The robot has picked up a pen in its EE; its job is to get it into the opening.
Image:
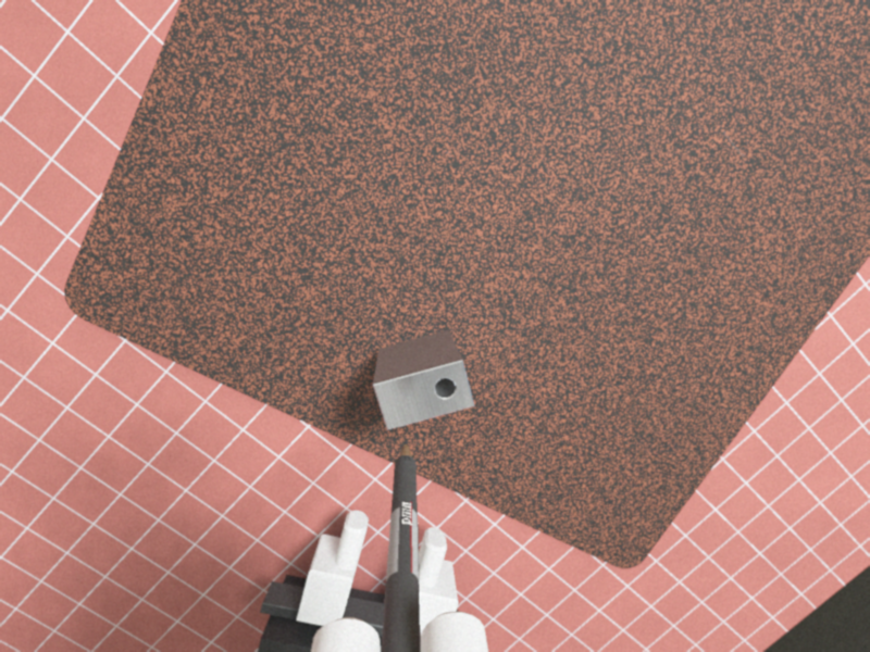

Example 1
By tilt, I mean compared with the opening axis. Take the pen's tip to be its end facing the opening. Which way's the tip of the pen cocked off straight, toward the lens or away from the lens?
Away

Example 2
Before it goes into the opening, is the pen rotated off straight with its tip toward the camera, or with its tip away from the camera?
It's rotated with its tip away from the camera.

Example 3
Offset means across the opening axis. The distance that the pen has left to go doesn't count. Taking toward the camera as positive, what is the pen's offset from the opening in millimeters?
-9.4 mm
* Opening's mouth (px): (445, 388)
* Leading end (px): (405, 441)
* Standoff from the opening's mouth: 23.8 mm
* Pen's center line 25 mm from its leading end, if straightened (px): (406, 479)
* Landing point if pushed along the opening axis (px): (405, 415)
